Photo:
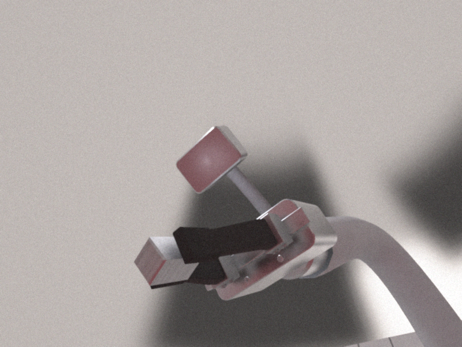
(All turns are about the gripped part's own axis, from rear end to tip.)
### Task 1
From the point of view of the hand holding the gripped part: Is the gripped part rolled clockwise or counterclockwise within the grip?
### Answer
Clockwise

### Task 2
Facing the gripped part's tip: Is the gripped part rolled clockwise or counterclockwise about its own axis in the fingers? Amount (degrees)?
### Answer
Counterclockwise, 19°

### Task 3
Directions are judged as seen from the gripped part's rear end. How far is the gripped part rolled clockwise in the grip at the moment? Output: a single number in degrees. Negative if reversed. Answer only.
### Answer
19

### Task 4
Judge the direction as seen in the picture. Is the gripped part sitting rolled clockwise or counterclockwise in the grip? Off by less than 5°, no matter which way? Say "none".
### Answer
Counterclockwise
